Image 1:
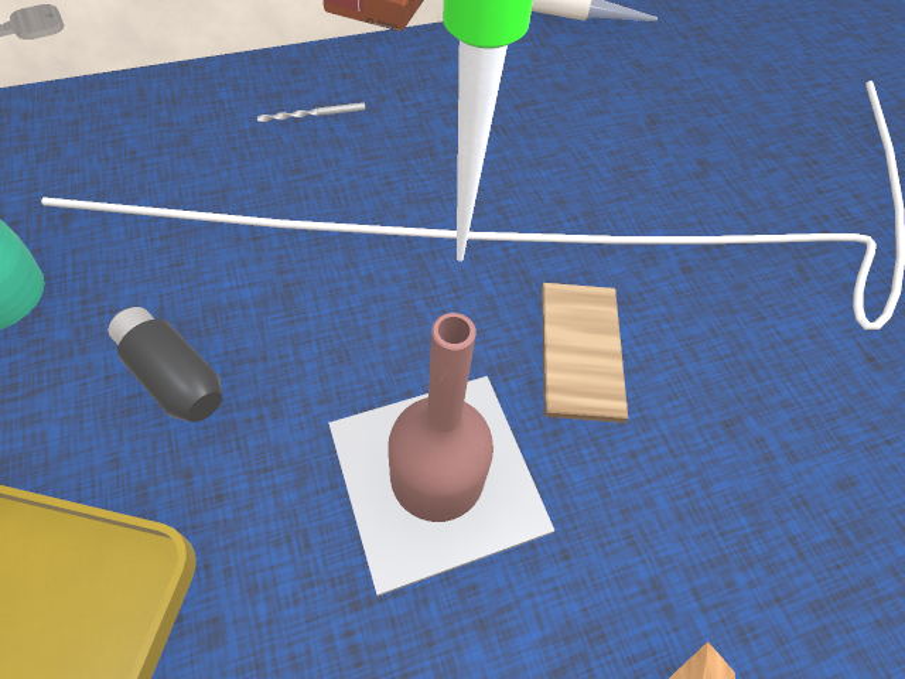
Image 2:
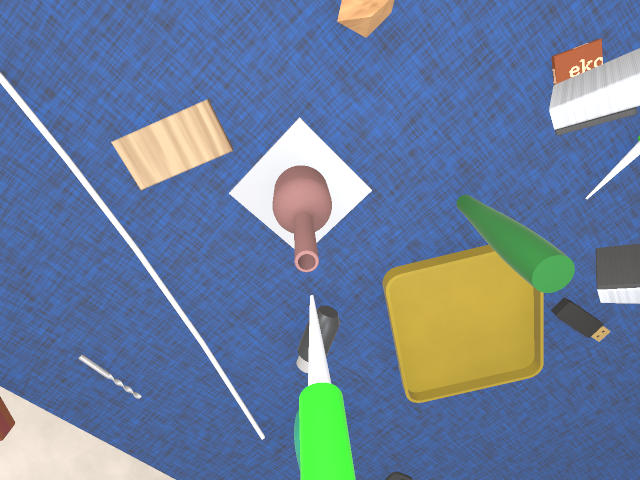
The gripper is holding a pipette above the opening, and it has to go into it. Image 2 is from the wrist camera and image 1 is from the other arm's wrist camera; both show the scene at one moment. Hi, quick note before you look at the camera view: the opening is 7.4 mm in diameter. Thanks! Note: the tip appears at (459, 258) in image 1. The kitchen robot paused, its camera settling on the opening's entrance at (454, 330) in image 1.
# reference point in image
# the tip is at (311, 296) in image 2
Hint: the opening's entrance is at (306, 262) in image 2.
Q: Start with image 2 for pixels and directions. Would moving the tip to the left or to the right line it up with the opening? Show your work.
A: Tip at (311, 296), opening at (306, 262)
Gap along the axis ≈ 26.4 mm
Pushed straight in, it lands at (308, 262)
Its miss has a component of 1.9 px to the right
Scale that way ≈ 2.41 px/mm
Offset = 1.9 / 2.41 = 0.8 mm
Answer: Left
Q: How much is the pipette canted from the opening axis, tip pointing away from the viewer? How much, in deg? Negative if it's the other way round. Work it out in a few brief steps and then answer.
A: If it were straight, the pipette would be seen about 32° from end-on
It's seen about 32° from end-on
Its tail end leans 32 - 32 = 0°
Answer: 0
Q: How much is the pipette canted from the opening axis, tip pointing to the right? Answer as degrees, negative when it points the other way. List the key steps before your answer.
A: Tip at (311, 296)
50 mm back along its center line: (321, 408)
If it were straight, that would be at (321, 408)
The difference has a component of 0.0 px to the right
At about 4.17 px/mm, that's 0.0 / 4.17 = 0.0 mm
Its tail end leans asin(0.0 / 50) = 0° that way
Answer: 0
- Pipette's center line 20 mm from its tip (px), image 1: (468, 180)
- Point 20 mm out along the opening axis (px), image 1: (460, 276)
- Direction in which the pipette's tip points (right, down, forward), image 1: [-0.05, 0.52, 0.85]
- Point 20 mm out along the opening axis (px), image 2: (308, 286)
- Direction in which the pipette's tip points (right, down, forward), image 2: [-0.07, -0.41, 0.91]
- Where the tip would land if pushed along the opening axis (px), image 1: (451, 332)
